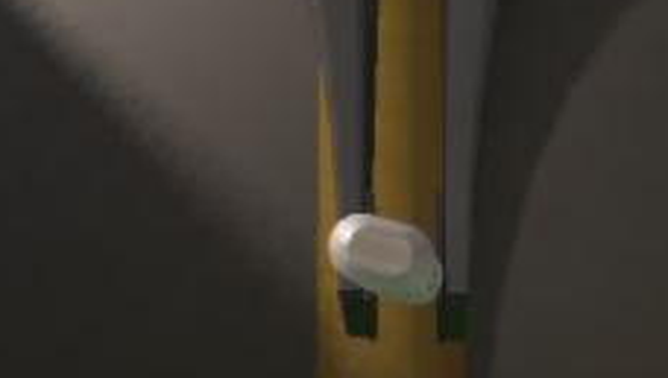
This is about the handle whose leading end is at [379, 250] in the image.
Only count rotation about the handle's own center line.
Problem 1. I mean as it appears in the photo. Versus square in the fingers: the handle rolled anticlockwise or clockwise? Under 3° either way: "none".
clockwise
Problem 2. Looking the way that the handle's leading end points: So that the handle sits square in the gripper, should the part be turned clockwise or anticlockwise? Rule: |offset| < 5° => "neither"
clockwise
